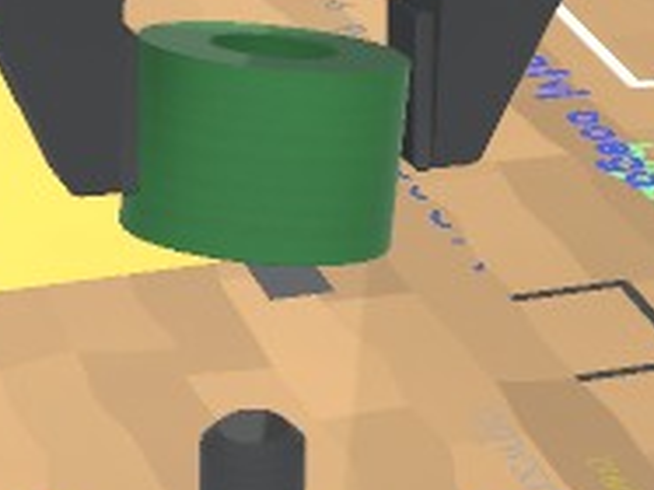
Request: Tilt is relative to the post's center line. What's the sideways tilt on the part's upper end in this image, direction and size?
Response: Right, 4.5°
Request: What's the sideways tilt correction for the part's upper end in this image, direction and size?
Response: Left, 4.5°
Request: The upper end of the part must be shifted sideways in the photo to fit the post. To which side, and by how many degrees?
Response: Left, 4.5°
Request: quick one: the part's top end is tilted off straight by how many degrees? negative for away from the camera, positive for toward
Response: -14.3°
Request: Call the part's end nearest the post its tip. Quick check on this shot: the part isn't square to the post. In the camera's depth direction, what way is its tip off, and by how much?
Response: Toward the camera, 14.3°
